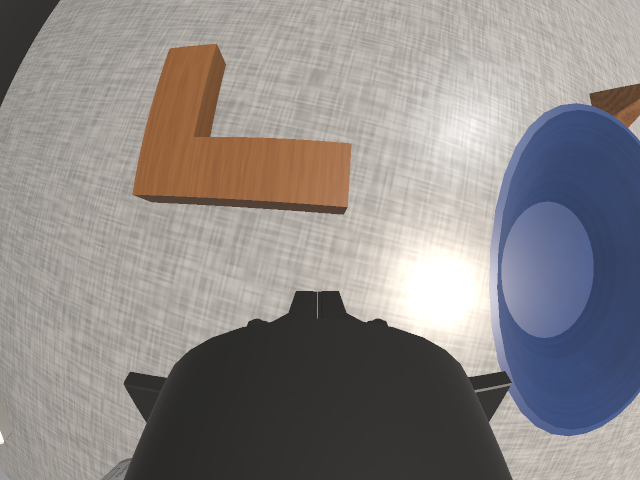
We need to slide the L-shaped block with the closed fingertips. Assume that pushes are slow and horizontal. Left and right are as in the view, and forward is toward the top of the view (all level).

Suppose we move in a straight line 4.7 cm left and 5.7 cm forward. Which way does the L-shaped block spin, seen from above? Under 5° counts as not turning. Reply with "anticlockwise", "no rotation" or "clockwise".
no rotation
